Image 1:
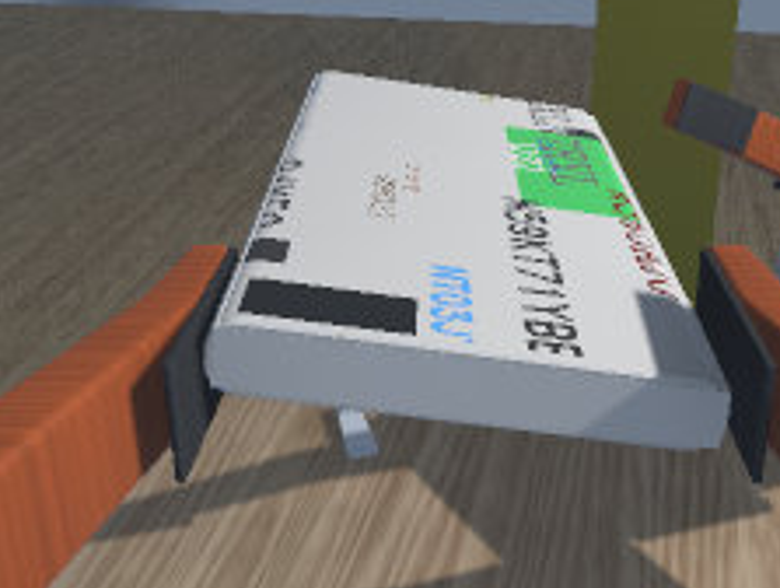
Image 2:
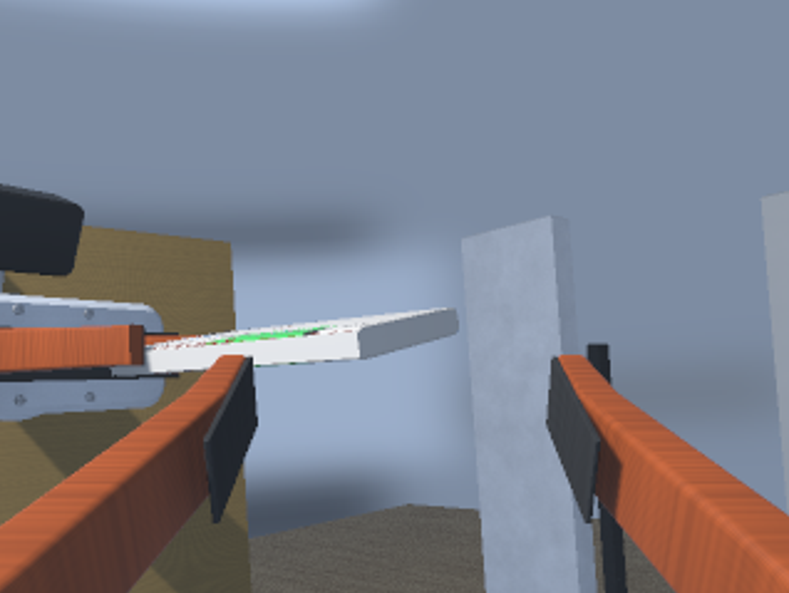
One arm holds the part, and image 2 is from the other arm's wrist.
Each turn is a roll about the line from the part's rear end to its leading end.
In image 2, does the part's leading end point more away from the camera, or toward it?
Toward

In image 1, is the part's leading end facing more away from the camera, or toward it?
Away

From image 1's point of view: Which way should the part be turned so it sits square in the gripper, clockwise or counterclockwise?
Counterclockwise

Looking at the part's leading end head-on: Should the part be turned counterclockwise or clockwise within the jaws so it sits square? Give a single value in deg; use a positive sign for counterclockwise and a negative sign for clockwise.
-9

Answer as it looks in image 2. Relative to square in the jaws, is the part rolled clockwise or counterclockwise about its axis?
Counterclockwise
